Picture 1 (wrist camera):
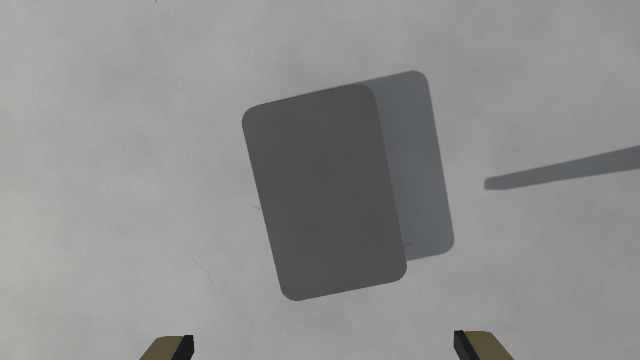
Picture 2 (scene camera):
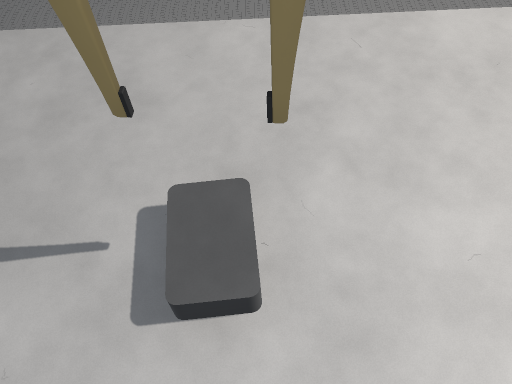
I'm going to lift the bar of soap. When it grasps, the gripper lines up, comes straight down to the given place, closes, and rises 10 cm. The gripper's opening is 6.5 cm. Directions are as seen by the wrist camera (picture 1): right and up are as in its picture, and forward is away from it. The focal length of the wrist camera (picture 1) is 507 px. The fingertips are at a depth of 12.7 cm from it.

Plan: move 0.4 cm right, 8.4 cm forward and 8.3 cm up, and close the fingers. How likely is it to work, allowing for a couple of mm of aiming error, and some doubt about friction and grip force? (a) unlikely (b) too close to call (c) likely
a
